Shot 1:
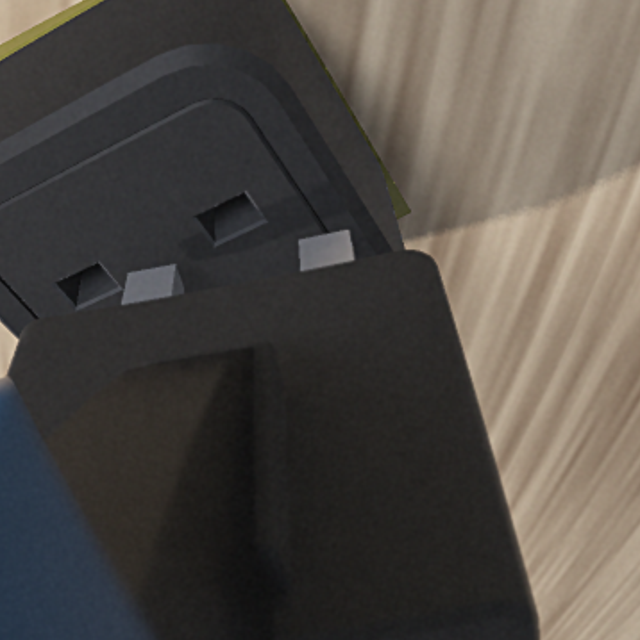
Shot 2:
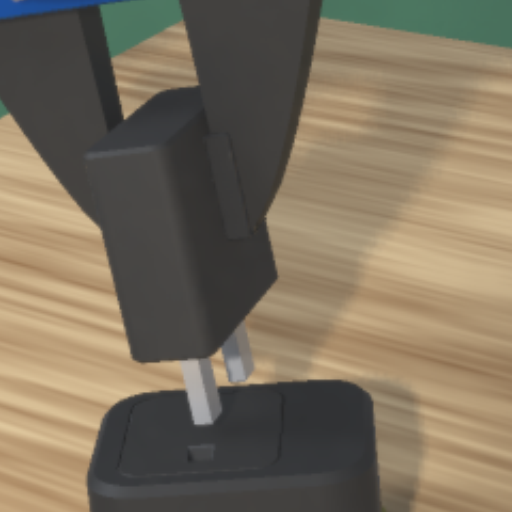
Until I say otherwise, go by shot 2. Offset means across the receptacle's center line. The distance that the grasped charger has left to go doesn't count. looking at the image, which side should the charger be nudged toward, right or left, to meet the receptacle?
left

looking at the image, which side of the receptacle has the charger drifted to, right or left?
right

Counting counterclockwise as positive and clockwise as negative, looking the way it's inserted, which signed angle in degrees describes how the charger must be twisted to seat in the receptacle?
16°

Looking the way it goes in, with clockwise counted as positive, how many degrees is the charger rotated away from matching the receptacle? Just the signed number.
+16

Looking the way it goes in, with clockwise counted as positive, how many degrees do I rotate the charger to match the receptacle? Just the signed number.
-16

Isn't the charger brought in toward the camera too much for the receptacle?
No

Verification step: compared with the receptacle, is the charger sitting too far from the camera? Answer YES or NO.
YES

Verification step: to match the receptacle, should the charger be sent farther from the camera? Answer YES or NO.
NO

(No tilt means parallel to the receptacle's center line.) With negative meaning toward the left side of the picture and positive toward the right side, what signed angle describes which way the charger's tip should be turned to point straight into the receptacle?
-6°
